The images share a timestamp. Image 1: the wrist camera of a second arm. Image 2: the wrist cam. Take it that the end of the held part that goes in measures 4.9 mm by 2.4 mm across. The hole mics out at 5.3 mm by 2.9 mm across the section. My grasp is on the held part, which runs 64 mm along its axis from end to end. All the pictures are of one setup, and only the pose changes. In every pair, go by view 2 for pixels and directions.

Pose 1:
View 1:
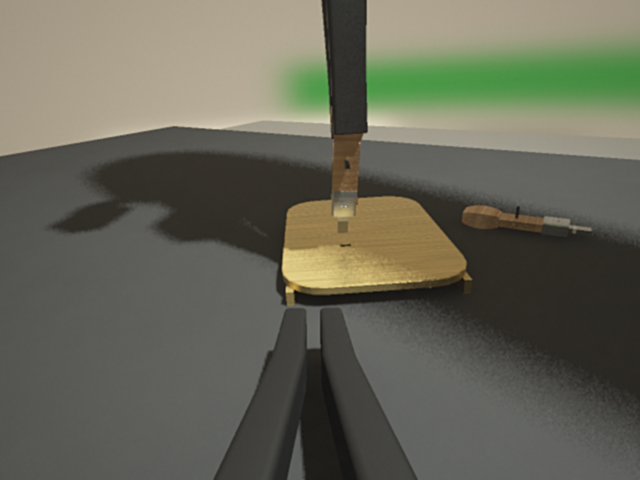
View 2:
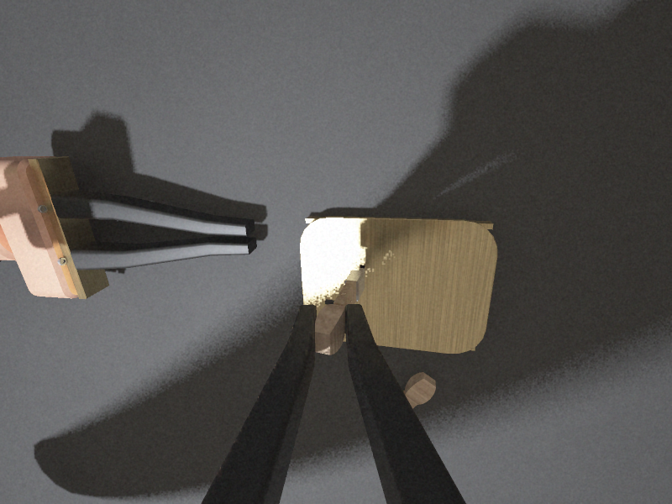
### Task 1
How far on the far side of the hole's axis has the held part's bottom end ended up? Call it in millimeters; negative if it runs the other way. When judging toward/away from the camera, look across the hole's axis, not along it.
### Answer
-2

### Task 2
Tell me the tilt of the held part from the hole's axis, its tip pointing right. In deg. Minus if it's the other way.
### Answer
4

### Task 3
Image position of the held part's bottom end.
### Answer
[362, 271]

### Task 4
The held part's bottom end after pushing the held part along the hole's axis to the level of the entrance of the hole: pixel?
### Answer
[364, 267]

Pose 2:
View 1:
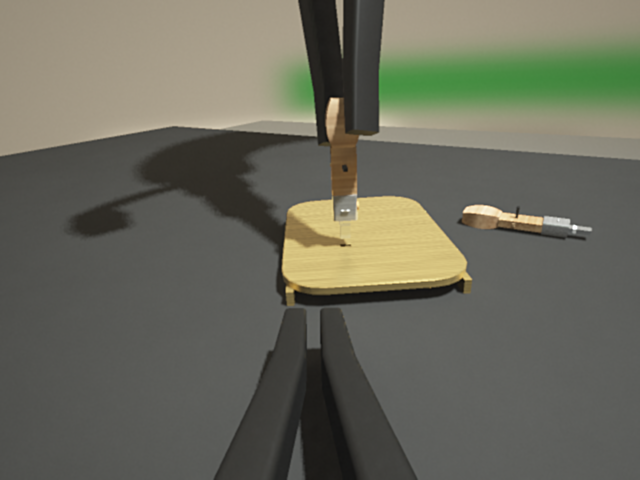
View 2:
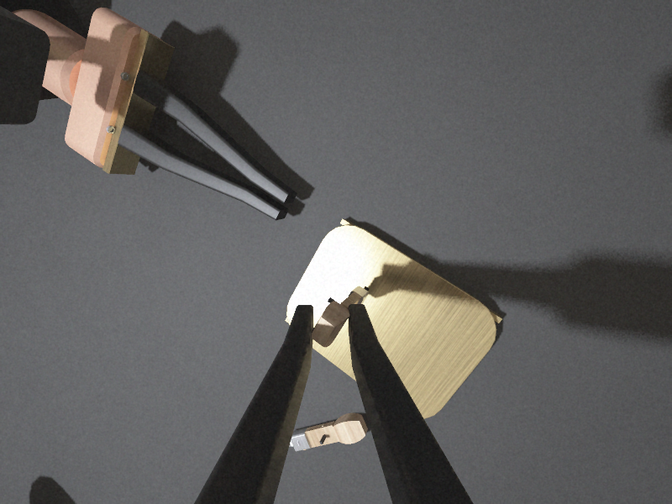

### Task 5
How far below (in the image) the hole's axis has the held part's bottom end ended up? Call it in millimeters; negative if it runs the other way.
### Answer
0

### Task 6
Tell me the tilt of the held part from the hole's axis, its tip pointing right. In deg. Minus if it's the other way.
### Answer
0

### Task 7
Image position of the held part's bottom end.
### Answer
[363, 292]

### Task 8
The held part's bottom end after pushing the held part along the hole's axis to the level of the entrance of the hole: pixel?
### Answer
[364, 291]

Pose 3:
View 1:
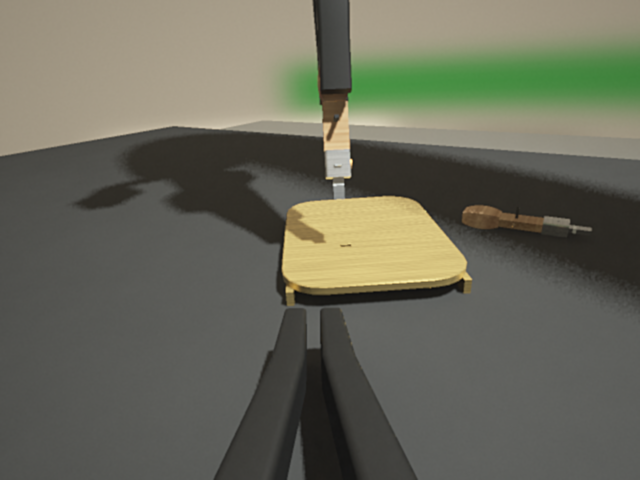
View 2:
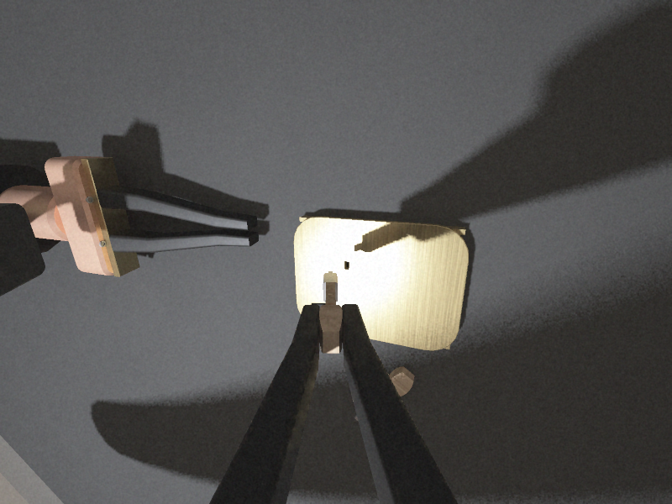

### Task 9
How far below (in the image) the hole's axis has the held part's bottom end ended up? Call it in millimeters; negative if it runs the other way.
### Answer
-2

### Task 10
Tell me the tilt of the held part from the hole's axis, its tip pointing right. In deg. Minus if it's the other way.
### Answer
-21

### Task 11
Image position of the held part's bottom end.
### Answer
[330, 275]

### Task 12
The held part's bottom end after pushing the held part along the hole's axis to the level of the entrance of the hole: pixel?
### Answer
[344, 261]
